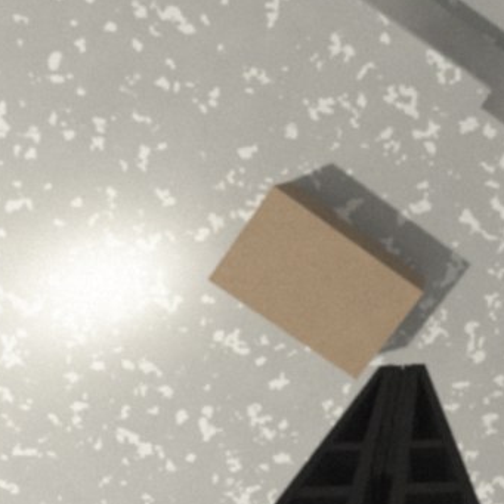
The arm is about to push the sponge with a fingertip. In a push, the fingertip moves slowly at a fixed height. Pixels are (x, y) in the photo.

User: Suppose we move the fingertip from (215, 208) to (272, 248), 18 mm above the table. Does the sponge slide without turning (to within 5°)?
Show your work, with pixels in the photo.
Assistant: In the photo, it goes mostly right.
The center of mass is at (322, 278).
The push's line passes through the center of mass.
Pushing right, through the center of mass, slides it with almost no turn.
Answer: Yes.
